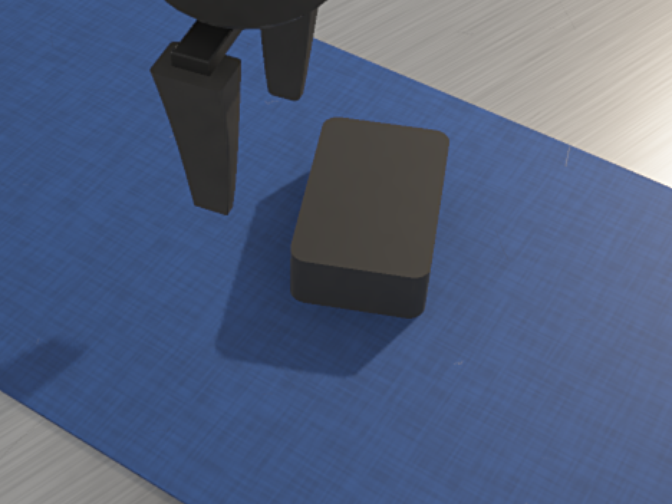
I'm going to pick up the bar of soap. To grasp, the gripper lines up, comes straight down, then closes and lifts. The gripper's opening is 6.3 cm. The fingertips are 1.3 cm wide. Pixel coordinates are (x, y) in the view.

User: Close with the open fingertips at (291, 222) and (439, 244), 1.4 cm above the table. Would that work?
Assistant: Yes
